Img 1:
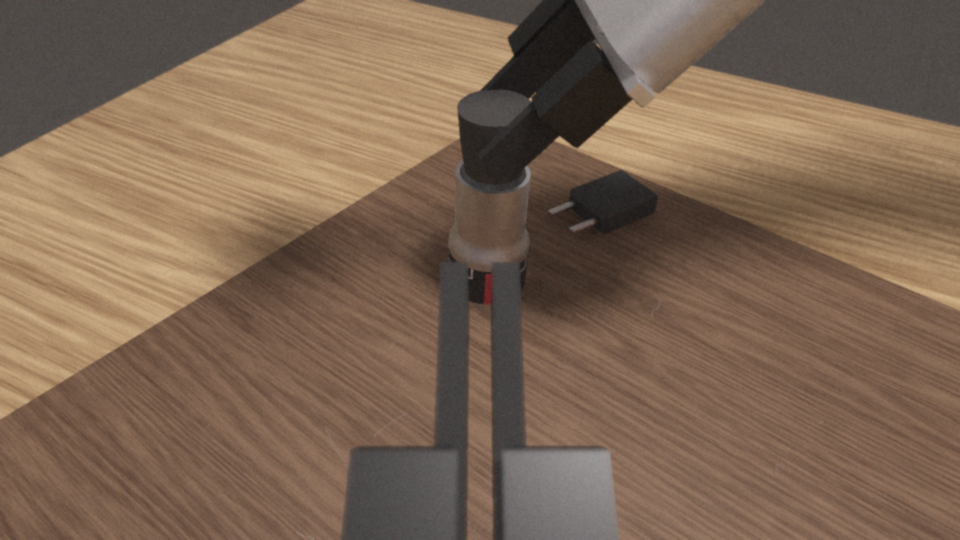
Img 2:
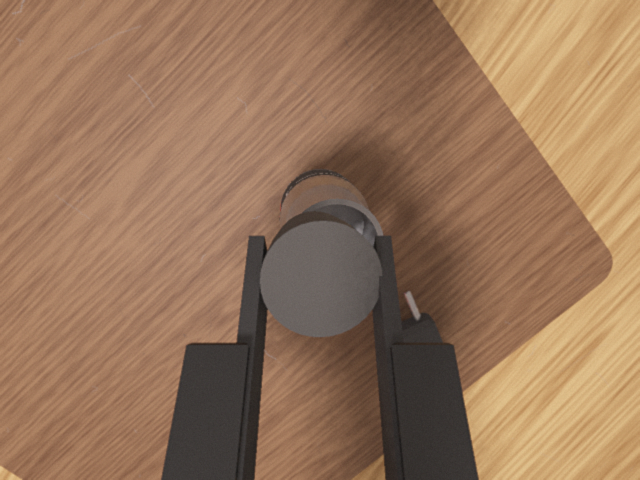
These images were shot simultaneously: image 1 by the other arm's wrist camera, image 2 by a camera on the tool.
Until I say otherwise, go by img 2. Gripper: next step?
Shift the held bung 0.74 cm right and 0.38 cm away from the camera. Then slide it straight in.
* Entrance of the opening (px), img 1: (493, 172)
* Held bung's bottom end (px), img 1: (494, 167)
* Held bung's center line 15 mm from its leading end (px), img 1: (494, 138)
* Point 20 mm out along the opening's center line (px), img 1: (495, 133)
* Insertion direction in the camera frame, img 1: [-0.04, 0.75, 0.66]
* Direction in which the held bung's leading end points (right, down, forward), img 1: [0.00, 0.75, 0.66]
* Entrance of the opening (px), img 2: (335, 247)
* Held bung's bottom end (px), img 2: (313, 250)
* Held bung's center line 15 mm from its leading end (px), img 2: (317, 264)
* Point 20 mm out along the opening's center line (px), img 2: (343, 266)
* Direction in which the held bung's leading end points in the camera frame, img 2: [-0.08, -0.24, 0.97]
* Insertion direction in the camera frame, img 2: [-0.08, -0.27, 0.96]
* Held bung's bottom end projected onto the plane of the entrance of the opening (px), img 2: (312, 244)
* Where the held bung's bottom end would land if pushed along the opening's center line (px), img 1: (493, 182)
